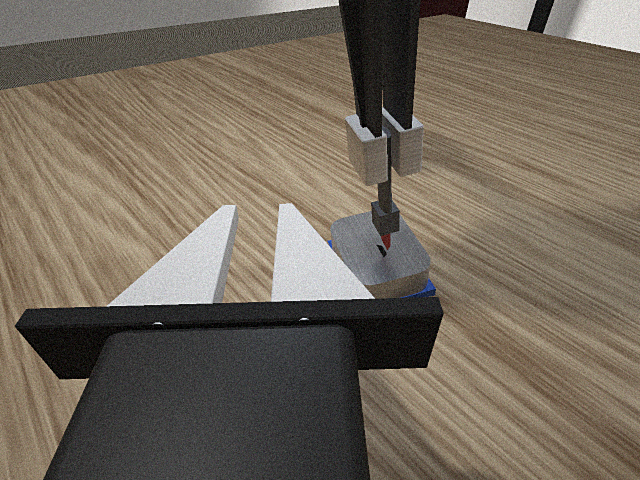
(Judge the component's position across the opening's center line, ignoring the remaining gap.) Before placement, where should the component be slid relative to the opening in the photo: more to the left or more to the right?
It should be slid more to the left.
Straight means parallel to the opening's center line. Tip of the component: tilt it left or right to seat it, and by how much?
Left by 2°
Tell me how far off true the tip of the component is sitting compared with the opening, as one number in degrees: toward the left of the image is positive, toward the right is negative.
-2°
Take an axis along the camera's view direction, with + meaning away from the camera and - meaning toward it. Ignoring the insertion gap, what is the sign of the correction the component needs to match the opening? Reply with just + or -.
-
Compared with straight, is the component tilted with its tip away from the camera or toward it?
It's tilted with its tip away from the camera.
